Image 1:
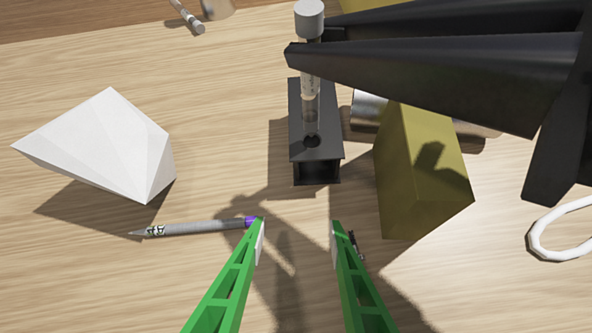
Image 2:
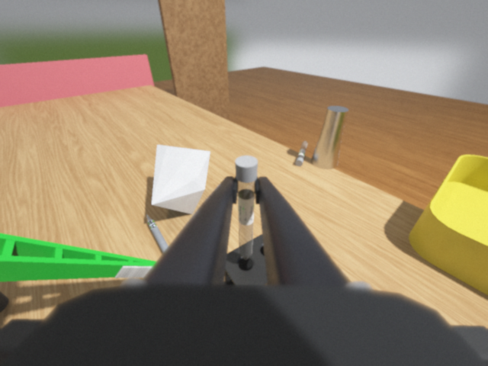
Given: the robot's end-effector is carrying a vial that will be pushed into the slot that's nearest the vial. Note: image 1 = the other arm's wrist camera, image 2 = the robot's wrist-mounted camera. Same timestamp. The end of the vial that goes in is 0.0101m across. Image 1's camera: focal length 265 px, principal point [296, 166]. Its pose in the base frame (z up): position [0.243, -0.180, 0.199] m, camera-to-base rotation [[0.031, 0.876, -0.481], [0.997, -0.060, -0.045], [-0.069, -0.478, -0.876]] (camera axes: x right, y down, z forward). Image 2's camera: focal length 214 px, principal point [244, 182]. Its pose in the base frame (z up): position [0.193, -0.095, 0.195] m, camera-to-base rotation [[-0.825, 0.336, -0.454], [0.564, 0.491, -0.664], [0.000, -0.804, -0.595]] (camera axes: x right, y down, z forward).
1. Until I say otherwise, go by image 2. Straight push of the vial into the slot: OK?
Yes. It's lined up and straight, so guide it straight in.
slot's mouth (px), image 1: [311, 140]
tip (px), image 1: [311, 135]
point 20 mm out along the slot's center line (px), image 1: [311, 123]
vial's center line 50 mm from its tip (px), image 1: [310, 80]
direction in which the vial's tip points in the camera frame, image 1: [0.06, 0.48, 0.88]
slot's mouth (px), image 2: [245, 263]
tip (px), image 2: [245, 258]
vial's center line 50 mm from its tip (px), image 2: [246, 213]
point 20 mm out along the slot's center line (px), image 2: [245, 247]
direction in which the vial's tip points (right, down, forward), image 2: [0.00, 0.80, 0.60]
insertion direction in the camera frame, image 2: [0.00, 0.80, 0.59]
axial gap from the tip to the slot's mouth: 5.9 mm
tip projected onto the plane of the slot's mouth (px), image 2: [245, 263]
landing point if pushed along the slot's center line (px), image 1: [311, 140]
